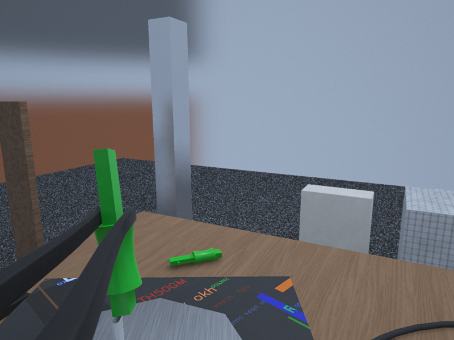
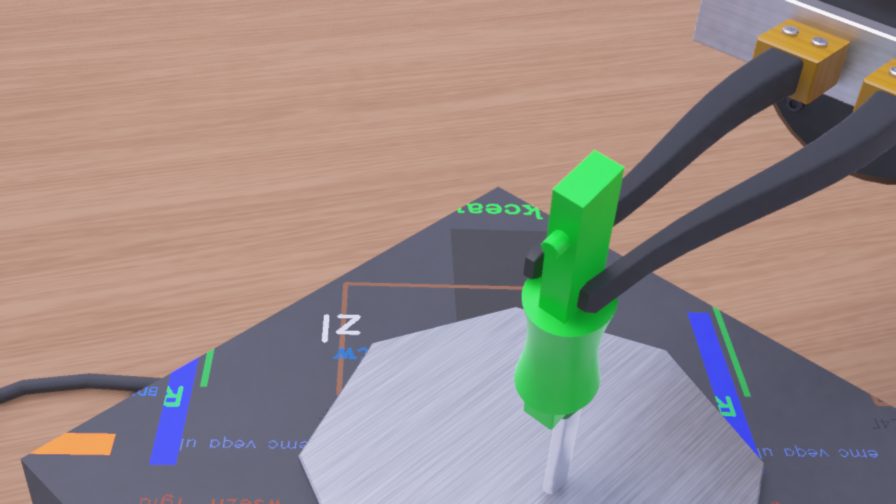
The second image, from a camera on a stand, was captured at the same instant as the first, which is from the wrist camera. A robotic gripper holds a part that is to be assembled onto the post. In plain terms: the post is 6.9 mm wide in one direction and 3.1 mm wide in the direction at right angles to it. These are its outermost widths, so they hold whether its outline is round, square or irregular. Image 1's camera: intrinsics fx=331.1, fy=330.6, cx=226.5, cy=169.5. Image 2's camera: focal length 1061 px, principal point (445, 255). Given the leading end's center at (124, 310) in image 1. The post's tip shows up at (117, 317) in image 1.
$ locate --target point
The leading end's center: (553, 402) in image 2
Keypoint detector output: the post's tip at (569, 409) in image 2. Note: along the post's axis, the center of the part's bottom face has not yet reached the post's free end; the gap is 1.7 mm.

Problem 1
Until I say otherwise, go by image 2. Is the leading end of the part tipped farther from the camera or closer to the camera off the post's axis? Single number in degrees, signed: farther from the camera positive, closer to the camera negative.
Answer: 14
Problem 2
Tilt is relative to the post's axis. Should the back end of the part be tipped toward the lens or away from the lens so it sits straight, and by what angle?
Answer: Away from the lens, 14°
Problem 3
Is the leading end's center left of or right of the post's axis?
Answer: left
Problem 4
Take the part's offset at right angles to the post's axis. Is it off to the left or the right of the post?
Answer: left
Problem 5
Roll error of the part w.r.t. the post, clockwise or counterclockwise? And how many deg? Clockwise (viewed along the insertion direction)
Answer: 3 degrees counterclockwise
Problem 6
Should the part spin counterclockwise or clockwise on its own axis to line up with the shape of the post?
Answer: clockwise
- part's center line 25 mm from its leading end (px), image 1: (117, 252)
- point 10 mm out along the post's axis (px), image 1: (115, 296)
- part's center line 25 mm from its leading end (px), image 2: (563, 335)
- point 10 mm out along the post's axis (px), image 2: (575, 375)
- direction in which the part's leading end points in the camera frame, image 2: [0.00, 0.62, 0.78]
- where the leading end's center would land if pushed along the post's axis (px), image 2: (552, 408)
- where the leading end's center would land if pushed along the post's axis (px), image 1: (125, 314)
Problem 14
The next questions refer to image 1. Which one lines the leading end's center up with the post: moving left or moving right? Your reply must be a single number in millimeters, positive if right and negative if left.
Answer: -3.3
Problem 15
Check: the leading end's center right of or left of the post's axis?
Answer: right
